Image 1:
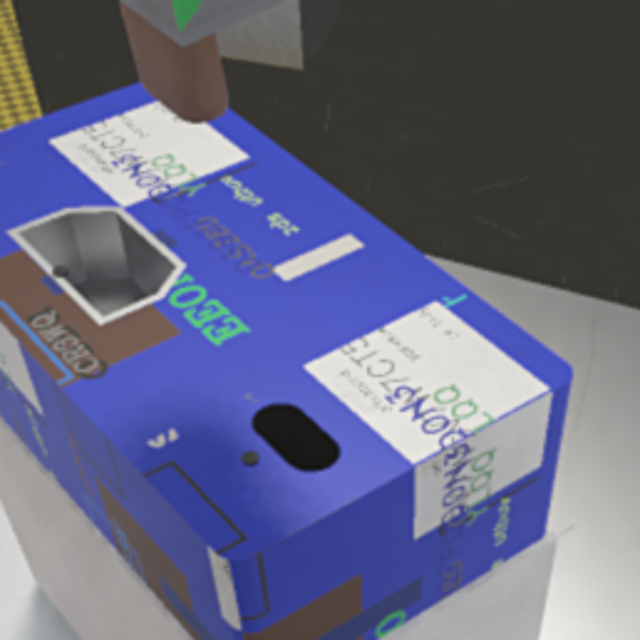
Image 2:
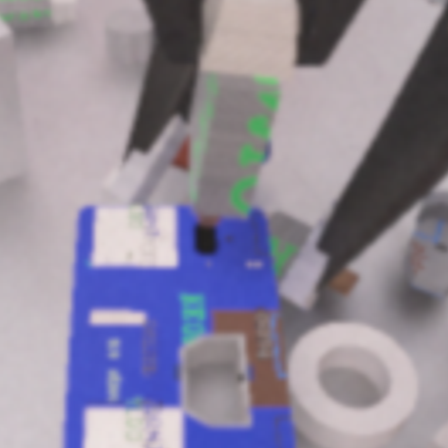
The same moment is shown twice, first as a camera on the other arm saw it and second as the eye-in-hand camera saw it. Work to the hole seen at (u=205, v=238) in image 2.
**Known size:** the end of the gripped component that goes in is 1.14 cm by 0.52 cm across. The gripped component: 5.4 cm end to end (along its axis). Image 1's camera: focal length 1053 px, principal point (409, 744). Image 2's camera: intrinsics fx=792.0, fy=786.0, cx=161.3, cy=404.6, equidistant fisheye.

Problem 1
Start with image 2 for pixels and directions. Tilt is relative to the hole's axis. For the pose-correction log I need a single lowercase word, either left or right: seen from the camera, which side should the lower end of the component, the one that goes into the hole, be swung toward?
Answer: right
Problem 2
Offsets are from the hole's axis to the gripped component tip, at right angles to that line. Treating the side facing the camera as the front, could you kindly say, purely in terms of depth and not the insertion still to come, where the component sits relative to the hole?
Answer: In front of it
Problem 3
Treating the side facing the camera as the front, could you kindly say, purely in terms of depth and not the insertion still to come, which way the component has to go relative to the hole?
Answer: Toward the back
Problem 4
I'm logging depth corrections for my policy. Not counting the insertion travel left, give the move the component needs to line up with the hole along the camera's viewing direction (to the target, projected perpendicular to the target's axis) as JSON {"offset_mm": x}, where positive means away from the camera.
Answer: {"offset_mm": 18}
